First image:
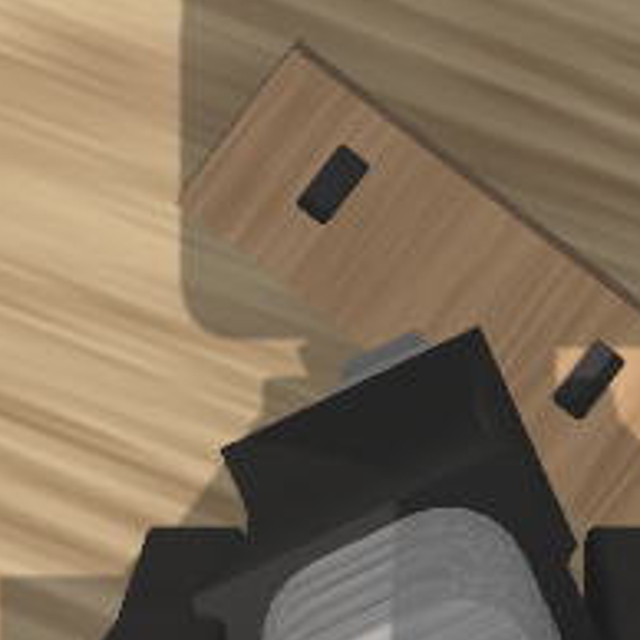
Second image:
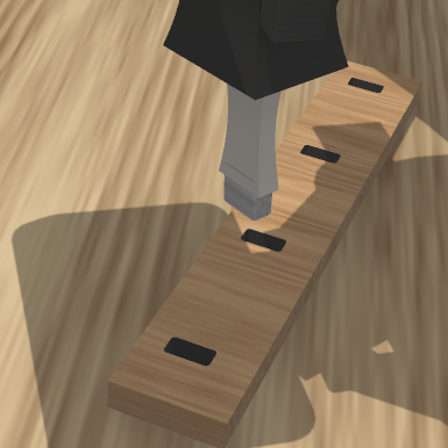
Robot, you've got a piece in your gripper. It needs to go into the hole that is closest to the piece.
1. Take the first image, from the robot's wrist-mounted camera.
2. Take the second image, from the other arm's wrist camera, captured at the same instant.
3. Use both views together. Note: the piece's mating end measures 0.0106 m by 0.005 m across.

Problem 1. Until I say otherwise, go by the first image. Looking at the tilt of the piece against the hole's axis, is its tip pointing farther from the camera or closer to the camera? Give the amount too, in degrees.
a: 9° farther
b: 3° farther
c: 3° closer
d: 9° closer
b
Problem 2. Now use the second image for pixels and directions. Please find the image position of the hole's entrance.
(190, 351)
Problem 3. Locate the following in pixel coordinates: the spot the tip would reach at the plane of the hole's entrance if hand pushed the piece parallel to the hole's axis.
(233, 320)
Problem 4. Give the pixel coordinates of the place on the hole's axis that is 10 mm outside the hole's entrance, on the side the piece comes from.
(193, 318)
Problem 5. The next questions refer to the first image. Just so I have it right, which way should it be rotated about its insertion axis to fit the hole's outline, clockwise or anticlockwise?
Anticlockwise
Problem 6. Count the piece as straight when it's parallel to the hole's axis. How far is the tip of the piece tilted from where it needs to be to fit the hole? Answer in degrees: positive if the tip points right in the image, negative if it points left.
-3°
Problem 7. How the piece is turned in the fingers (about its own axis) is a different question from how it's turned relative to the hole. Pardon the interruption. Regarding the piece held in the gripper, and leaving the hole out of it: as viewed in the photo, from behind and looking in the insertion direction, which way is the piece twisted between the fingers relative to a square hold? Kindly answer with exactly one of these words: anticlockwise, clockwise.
anticlockwise
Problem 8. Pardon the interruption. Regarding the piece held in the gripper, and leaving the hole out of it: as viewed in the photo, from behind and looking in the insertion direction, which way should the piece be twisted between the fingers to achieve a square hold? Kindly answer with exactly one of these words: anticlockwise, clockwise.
clockwise
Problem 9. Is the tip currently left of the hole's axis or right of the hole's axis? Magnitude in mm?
9.7 mm right
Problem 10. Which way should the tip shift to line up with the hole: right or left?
left
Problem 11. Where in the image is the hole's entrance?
(333, 184)
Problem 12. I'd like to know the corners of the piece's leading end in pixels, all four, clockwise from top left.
(340, 364), (416, 328), (433, 364), (356, 400)
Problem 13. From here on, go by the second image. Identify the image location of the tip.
(247, 206)
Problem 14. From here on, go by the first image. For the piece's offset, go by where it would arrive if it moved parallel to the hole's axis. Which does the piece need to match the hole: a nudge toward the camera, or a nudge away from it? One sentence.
It needs a nudge toward the camera.
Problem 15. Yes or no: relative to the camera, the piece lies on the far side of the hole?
Yes
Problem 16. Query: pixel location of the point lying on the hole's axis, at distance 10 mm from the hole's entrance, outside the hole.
(328, 205)
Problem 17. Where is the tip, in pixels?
(386, 364)
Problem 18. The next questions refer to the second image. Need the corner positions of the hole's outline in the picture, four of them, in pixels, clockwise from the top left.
(172, 335), (217, 351), (208, 367), (162, 350)
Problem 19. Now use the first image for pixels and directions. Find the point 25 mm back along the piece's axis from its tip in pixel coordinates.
(395, 454)
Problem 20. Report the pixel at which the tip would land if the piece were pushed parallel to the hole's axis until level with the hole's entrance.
(391, 271)
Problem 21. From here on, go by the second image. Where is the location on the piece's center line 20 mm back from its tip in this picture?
(251, 123)
